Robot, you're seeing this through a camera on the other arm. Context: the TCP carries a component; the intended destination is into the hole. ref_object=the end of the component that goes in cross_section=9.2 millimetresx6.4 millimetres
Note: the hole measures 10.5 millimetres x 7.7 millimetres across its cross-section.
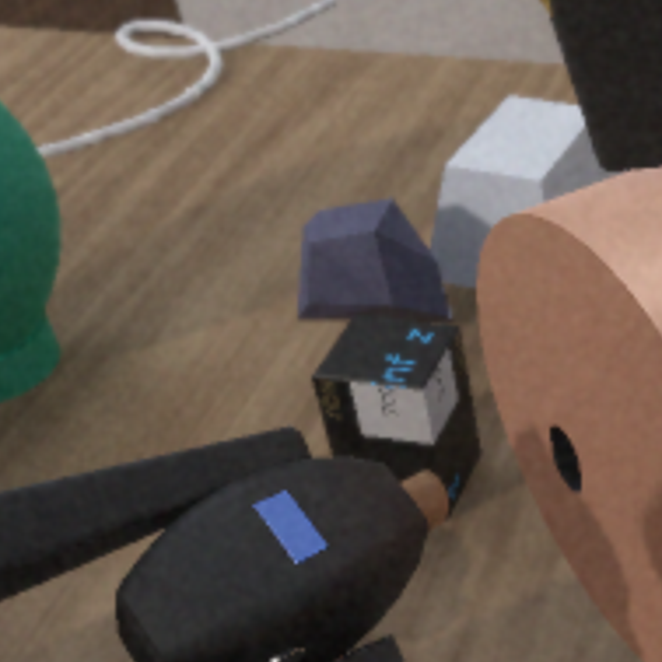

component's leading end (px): x=434, y=497
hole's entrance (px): x=565, y=459
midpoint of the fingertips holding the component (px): x=349, y=547
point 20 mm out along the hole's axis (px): x=436, y=520
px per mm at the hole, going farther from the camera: 2.4
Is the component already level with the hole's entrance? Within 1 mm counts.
no
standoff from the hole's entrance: 18.6 mm
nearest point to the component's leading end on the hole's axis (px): x=446, y=515
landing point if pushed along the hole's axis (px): x=553, y=441
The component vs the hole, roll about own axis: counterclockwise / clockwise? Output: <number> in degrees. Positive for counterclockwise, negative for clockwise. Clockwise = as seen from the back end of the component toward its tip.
-20
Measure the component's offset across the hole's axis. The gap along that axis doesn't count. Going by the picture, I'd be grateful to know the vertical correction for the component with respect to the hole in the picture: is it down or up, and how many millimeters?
Down, 2.9 mm
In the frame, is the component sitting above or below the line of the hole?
Above
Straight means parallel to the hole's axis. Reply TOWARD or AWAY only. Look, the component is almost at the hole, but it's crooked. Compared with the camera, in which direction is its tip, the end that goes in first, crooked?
AWAY
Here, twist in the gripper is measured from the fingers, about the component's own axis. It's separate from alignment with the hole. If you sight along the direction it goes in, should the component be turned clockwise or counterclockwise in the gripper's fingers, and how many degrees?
Clockwise, 23 degrees
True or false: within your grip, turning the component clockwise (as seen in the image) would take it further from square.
False
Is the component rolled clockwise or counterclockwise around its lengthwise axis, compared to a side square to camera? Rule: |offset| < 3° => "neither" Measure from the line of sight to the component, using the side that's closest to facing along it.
counterclockwise
